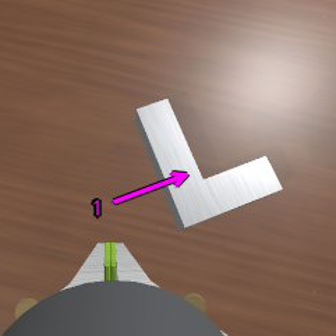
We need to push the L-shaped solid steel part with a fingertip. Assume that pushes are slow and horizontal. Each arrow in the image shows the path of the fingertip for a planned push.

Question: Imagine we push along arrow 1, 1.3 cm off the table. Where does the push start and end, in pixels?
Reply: From (114, 201) to (185, 175)

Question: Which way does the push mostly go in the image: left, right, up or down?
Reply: right

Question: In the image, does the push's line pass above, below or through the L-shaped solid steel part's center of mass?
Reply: Through it

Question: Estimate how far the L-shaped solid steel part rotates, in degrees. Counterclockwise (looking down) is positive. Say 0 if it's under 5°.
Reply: 0
